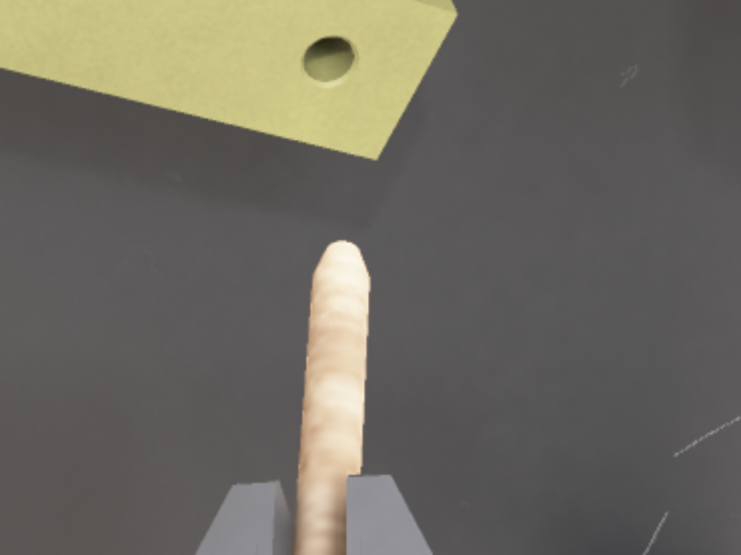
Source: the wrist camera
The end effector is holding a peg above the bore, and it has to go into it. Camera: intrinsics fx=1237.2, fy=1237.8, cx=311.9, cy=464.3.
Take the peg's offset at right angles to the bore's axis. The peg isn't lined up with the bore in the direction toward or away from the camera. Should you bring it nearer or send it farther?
Nearer

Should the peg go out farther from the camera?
No

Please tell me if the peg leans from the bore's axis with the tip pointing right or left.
Right

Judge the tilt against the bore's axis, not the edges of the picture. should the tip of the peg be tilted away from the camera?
yes

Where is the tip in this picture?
(342, 252)

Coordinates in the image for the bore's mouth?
(329, 62)

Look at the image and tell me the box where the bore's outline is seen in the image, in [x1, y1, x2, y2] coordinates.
[304, 39, 354, 84]

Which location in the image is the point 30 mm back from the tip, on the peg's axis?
(328, 494)

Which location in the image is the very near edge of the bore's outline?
(323, 40)

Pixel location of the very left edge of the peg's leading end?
(326, 254)

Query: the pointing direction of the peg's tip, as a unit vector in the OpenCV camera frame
[0.06, -0.87, 0.49]

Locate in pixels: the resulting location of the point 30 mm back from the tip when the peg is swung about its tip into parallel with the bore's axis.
(407, 467)

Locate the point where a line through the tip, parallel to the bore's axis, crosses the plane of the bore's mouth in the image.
(291, 81)

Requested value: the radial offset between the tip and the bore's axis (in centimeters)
0.53 cm
